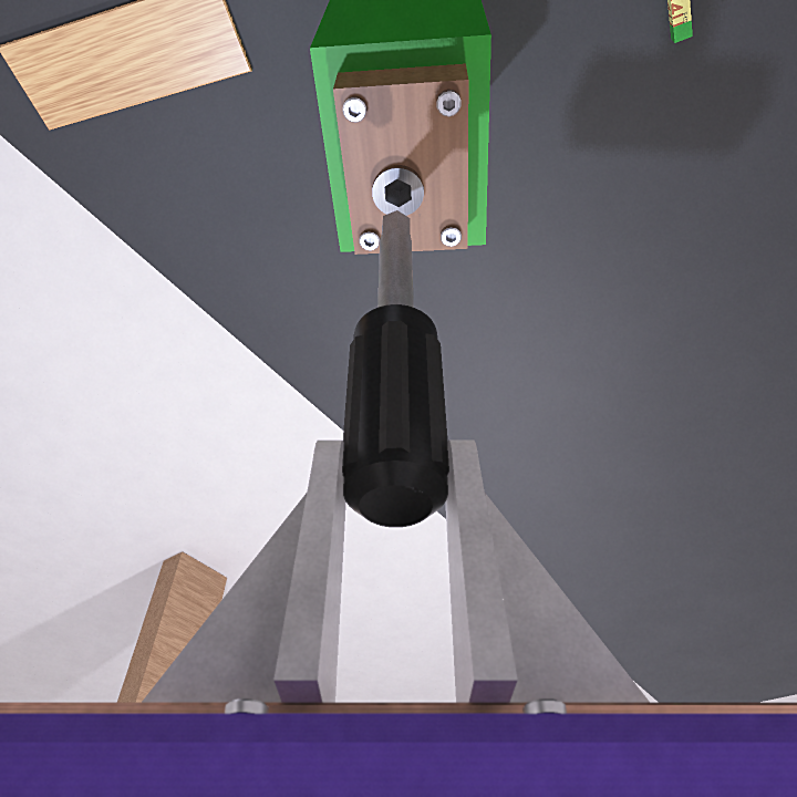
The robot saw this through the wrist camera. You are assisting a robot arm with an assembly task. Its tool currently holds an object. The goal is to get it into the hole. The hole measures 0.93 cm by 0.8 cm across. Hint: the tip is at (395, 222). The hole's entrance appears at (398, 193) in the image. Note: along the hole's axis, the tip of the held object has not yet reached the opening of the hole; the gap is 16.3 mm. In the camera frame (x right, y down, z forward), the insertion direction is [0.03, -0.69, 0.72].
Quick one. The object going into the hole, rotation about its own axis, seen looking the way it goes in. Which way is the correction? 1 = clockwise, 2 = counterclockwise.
2
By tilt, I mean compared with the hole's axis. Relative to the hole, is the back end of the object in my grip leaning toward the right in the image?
Yes
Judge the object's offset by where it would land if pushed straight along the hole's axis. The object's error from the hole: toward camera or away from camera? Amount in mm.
Away from camera, 1.1 mm.
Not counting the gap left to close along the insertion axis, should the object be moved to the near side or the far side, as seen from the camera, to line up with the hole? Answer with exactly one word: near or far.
near
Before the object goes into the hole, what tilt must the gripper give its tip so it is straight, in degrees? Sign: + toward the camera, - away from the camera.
-2°
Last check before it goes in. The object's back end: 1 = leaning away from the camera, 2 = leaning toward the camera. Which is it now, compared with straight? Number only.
1
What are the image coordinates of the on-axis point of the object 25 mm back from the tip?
(395, 273)
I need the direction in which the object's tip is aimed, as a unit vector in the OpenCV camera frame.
[0.00, -0.71, 0.70]
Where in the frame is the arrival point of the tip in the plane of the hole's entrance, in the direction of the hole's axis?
(397, 196)
